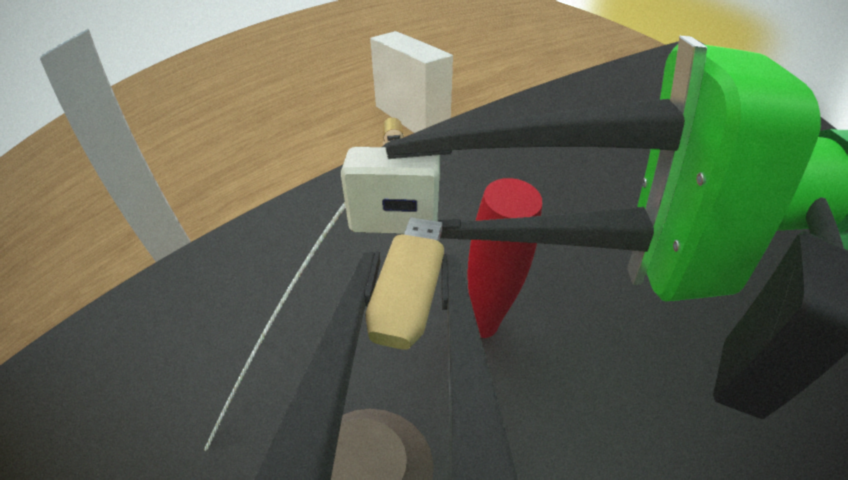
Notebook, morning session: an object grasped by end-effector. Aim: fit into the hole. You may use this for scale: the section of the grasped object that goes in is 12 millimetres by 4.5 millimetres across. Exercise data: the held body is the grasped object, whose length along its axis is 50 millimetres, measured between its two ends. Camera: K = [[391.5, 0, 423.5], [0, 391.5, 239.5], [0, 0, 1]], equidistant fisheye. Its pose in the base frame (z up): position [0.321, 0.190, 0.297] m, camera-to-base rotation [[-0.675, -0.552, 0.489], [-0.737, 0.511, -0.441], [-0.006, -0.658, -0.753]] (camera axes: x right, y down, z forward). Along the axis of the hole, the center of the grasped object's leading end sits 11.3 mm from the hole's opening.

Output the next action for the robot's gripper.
Swing the object's tail end 10.3 degrees to the right, pivoting on its tip. Move the object 10.5 mm to the left and 1.7 mm further from the camera. Then guide it straight in.

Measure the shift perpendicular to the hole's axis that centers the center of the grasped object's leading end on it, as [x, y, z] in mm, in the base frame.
[7.4, 7.6, -0.8]

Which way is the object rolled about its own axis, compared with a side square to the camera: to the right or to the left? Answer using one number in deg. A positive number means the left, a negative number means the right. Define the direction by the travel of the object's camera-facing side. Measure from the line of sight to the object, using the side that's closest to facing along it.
11.9

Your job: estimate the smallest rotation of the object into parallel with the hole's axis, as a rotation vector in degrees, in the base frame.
[1, 0, 10]
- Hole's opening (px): [399, 205]
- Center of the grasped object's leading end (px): [426, 223]
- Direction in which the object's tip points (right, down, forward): [0.21, -0.69, 0.69]
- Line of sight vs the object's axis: 44.2 degrees
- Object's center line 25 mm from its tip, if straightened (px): [423, 276]
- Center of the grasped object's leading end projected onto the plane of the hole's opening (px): [426, 204]
